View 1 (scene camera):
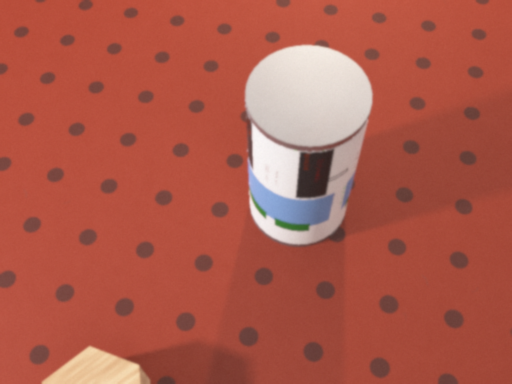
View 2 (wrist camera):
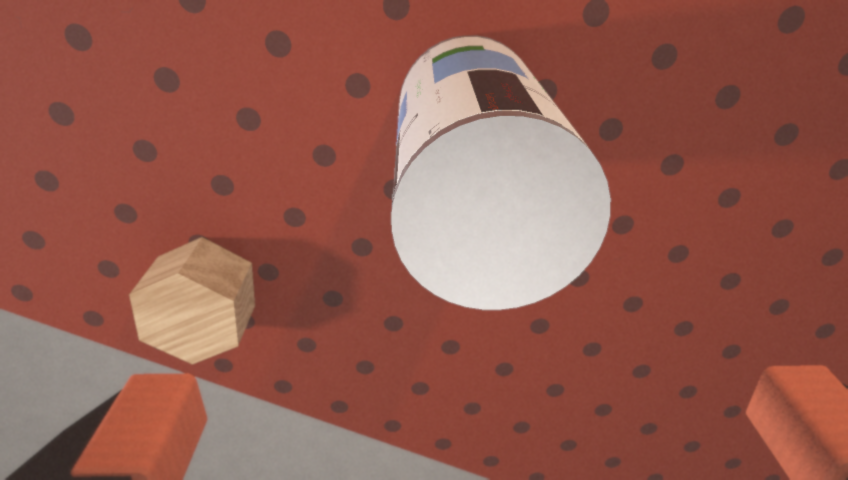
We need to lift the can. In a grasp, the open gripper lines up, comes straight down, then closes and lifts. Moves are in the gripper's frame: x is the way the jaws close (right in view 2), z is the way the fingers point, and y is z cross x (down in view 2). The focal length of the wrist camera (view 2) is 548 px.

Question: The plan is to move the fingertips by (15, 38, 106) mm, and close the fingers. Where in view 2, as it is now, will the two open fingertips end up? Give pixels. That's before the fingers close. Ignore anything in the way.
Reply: (361, 252) and (605, 250)

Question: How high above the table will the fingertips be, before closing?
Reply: 97 mm

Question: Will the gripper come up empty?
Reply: Yes

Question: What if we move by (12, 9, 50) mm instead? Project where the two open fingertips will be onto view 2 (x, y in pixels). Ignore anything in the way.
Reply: (325, 272) and (681, 268)

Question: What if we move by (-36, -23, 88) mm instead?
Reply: (160, 101) and (480, 99)
